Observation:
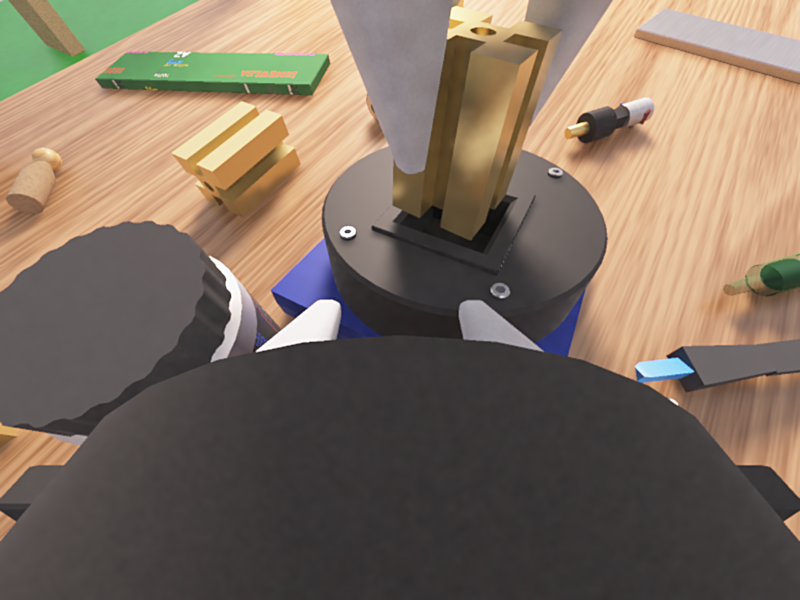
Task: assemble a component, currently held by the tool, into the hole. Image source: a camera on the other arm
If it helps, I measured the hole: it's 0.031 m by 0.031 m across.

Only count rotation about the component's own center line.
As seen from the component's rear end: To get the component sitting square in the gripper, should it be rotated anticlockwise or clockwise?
Clockwise
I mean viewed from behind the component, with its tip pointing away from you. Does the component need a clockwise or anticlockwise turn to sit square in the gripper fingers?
Clockwise
